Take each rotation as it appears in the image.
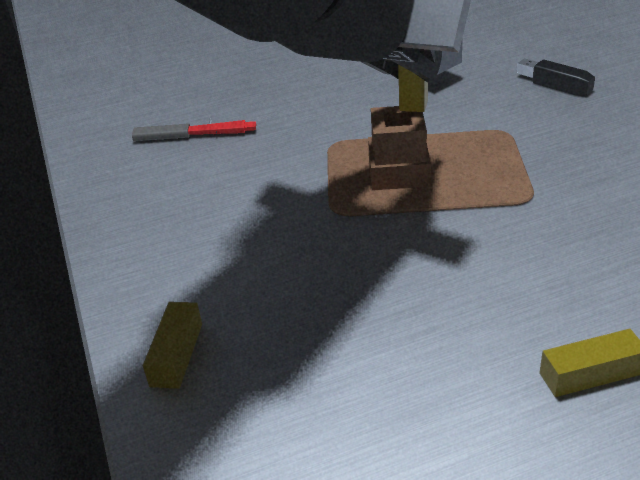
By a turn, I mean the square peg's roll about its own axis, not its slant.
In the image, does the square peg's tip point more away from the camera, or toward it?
away

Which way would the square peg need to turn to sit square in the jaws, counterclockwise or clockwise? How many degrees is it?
clockwise, 17°

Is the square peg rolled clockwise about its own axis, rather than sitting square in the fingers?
no
